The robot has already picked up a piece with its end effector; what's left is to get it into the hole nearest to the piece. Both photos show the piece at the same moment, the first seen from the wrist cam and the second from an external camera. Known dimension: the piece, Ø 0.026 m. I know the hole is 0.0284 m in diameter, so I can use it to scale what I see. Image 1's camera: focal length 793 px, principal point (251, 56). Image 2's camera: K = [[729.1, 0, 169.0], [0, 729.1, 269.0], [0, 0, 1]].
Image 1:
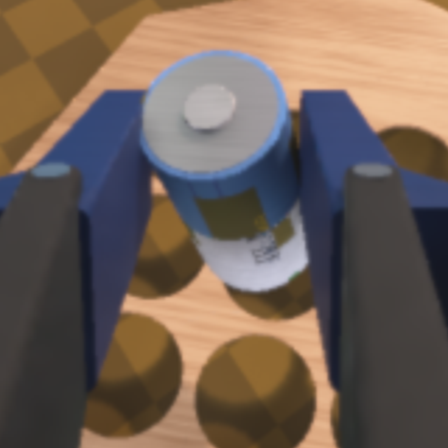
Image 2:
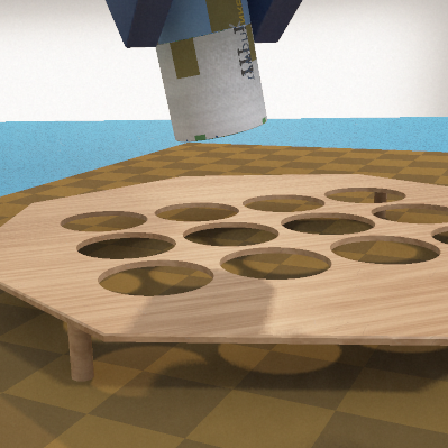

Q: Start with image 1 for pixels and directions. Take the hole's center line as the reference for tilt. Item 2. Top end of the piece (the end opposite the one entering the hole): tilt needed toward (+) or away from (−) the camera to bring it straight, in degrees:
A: 3°
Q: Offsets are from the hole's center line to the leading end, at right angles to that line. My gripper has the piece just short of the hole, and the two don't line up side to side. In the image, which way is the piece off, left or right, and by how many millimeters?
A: Left, 4.5 mm
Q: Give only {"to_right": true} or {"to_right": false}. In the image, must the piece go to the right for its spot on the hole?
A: {"to_right": true}
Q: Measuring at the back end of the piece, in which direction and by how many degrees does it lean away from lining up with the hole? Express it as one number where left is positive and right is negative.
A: +10°
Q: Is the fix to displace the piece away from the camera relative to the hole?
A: Yes
